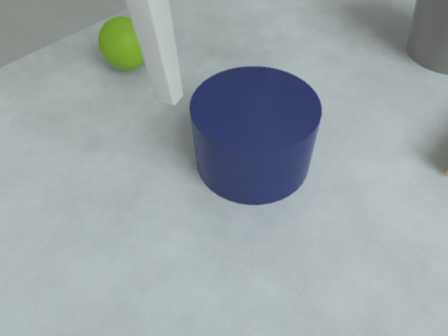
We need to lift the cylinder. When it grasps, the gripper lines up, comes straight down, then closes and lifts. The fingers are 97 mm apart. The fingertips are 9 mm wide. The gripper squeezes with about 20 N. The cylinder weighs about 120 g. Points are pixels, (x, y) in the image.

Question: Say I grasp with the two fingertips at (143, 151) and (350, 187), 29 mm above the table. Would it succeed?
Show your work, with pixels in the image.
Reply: Way in: clear.
The fingers overlap it by 10 mm from their tips.
They only catch its edge, so the first finger pushes it aside.
Answer: No
